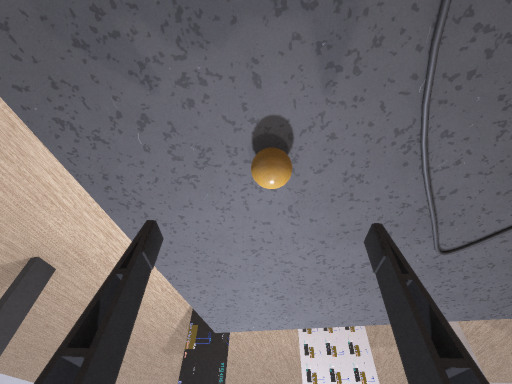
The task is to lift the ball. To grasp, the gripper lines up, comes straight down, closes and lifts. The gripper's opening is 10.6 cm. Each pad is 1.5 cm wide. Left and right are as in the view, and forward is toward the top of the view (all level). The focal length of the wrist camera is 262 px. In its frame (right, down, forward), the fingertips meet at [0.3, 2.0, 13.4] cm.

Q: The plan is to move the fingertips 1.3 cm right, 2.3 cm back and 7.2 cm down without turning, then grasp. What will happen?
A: It slips out of the fingers as they lift.

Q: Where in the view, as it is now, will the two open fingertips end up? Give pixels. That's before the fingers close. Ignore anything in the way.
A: [211, 174] and [349, 175]

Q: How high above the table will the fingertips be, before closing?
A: 3.0 cm

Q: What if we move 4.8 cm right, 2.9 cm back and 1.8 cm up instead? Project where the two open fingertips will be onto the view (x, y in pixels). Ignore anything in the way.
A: [252, 291] and [452, 295]

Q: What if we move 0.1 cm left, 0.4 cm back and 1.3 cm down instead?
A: [167, 216] and [357, 219]

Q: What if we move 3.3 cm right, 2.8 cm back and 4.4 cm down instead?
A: [234, 206] and [385, 208]

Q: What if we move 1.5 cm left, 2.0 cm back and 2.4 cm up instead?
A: [126, 291] and [337, 296]

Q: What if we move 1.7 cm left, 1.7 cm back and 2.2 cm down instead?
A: [150, 217] and [321, 220]

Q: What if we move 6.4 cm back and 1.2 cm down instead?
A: [187, 271] and [336, 273]

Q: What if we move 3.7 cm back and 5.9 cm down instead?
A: [194, 199] and [331, 200]

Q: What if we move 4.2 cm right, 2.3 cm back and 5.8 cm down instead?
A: [247, 187] and [393, 189]
